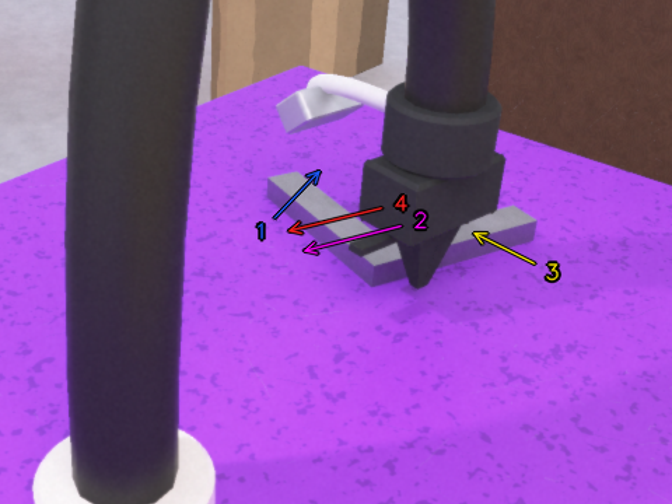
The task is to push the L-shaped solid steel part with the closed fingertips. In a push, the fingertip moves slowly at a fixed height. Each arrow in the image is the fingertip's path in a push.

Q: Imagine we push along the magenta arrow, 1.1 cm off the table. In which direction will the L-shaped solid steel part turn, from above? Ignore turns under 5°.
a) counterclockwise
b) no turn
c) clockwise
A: b
